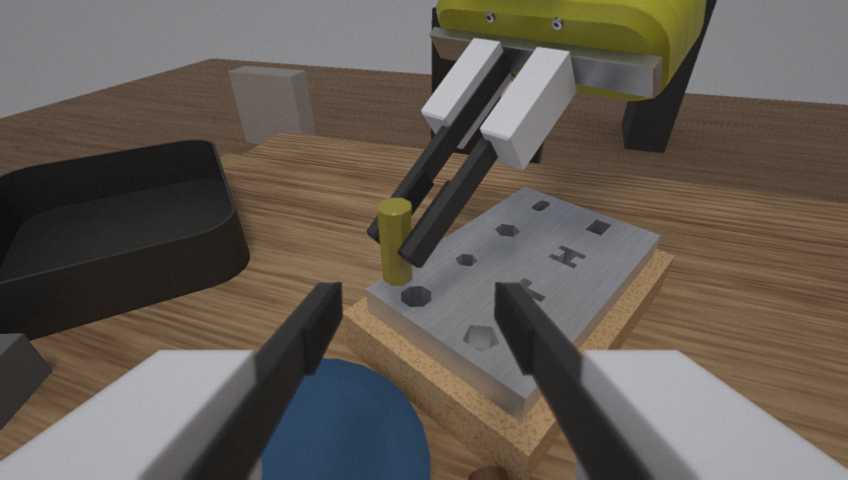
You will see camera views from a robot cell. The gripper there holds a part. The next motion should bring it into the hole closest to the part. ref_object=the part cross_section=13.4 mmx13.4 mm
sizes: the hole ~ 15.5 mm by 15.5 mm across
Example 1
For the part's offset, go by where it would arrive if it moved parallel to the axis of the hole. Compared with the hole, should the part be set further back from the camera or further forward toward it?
Further back

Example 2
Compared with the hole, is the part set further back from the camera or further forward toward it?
Further forward

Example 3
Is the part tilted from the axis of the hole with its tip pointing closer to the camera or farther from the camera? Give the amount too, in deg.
Farther, 1°

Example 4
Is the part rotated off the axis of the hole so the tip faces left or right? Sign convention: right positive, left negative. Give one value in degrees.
0

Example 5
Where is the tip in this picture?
[398, 276]

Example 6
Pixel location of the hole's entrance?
[416, 296]

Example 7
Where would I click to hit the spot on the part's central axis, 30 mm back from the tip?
[395, 221]

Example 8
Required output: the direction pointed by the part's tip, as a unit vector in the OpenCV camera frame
[0.01, 0.81, 0.58]

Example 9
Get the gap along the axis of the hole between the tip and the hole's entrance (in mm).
21 mm

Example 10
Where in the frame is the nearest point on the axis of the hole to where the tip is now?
[415, 264]

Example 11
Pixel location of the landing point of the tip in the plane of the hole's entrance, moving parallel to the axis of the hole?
[399, 309]
